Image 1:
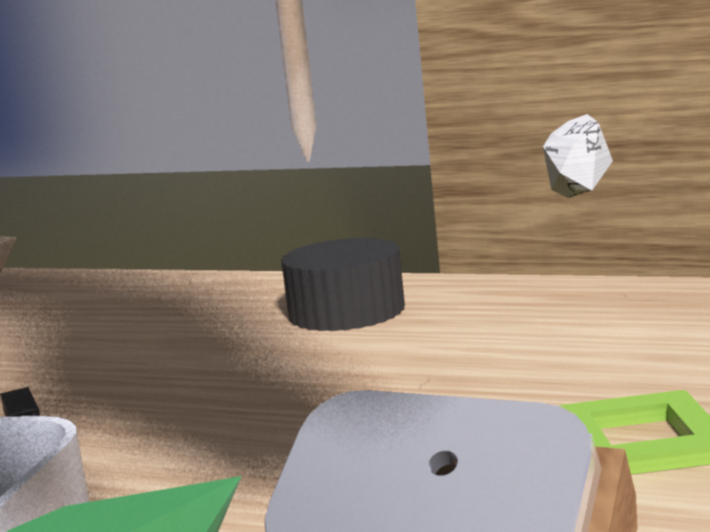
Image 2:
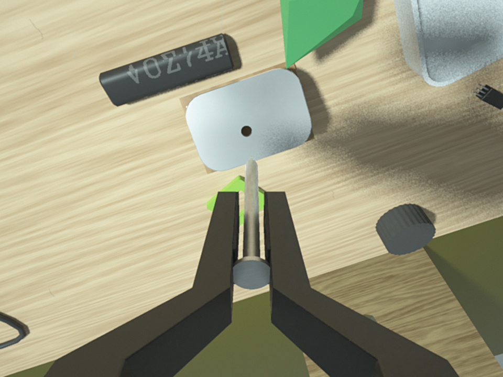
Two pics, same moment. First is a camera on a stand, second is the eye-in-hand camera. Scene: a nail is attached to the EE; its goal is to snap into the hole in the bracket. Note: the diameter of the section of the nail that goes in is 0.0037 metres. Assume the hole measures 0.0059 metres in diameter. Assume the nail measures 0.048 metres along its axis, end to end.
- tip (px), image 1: (308, 160)
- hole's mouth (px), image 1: (443, 463)
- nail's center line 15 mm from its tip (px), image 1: (296, 64)
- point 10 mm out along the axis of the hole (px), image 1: (429, 432)
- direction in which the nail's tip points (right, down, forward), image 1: [0.09, 0.86, 0.50]
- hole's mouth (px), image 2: (246, 131)
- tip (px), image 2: (251, 157)
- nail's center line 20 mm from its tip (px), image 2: (251, 193)
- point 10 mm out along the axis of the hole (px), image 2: (246, 133)
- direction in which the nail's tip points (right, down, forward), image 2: [0.00, -0.55, 0.84]
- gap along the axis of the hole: 78.4 mm
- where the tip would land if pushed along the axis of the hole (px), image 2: (246, 129)
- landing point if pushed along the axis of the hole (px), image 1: (440, 466)
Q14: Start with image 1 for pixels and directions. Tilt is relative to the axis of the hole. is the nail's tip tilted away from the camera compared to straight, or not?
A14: no
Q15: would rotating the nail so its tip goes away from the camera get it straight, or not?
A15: yes
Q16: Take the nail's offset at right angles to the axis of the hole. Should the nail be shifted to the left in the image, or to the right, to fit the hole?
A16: It should be shifted to the right.
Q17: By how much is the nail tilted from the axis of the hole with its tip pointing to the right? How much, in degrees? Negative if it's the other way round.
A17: -15.0
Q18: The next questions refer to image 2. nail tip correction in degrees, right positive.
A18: -1.8
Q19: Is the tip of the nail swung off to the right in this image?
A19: Yes.
